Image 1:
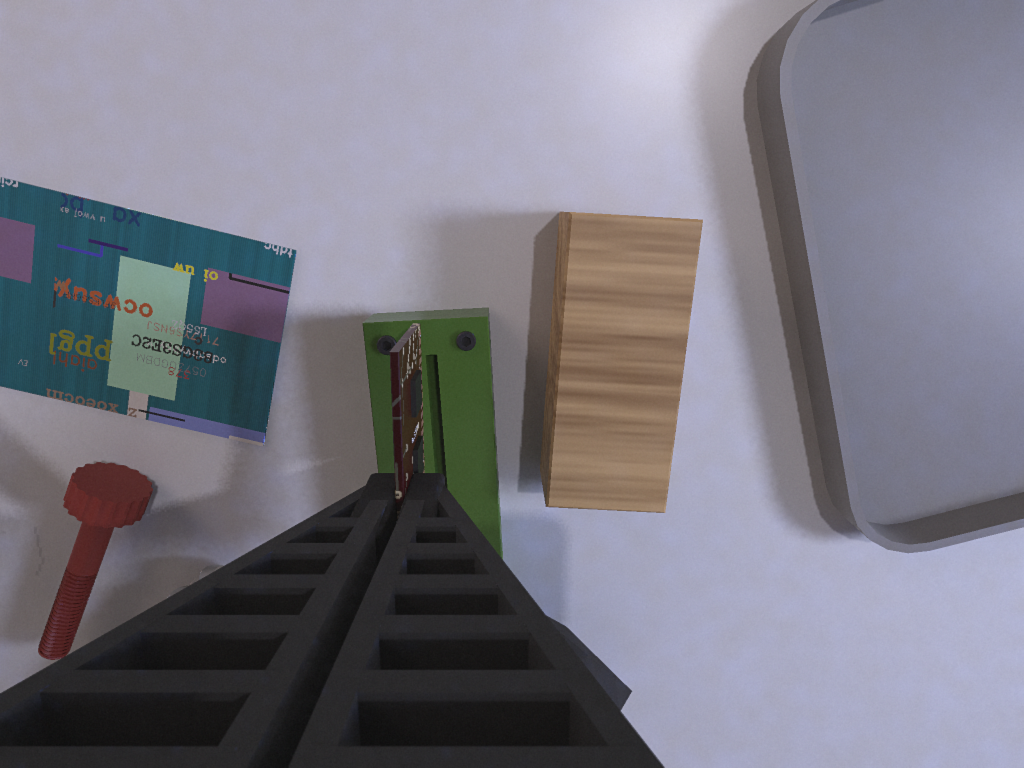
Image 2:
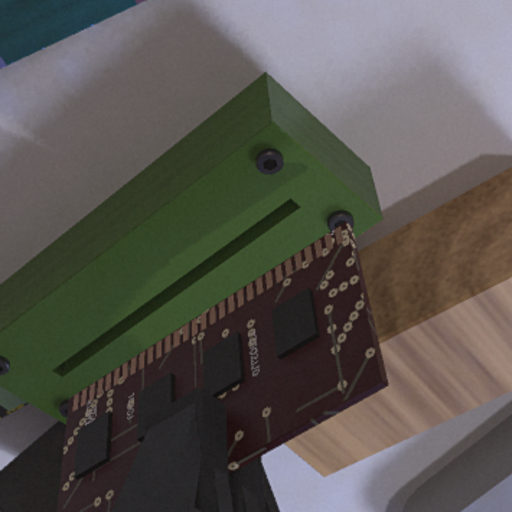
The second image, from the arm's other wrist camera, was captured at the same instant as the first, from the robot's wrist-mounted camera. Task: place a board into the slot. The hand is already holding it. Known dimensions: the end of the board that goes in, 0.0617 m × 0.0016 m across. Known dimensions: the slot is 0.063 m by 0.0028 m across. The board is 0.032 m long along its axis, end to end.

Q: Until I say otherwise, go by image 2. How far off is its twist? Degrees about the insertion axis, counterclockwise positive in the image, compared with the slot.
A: -3

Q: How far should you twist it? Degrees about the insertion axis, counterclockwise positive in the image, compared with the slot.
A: +3

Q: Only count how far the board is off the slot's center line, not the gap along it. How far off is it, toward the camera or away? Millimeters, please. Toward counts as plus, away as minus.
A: +9.3 mm

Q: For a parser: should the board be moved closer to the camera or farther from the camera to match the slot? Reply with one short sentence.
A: It should be moved farther from the camera.

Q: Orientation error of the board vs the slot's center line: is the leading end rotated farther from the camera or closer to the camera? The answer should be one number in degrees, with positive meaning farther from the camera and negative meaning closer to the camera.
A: 0

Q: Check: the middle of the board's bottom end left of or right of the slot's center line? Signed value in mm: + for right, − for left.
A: 5.9
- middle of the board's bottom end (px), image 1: [420, 458]
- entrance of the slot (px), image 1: [441, 476]
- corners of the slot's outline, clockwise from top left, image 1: [425, 354], [437, 354], [455, 587], [444, 587]
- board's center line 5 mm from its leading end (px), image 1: [418, 466]
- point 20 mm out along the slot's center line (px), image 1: [433, 511]
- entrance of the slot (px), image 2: [168, 294]
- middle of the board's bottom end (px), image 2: [201, 317]
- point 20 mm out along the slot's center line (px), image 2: [166, 377]
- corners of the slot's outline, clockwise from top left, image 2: [51, 370], [290, 198], [301, 207], [62, 377]
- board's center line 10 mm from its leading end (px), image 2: [202, 362]
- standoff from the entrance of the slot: 14.9 mm
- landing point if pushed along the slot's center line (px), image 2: [200, 257]
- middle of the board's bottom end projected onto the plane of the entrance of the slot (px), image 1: [427, 436]

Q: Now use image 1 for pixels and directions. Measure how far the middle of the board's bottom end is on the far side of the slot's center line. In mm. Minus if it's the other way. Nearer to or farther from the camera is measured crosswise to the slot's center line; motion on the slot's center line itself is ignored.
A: -9.4

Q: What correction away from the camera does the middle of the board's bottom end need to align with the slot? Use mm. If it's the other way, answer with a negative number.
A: 9.4

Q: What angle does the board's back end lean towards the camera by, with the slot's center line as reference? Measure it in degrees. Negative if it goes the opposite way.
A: 1
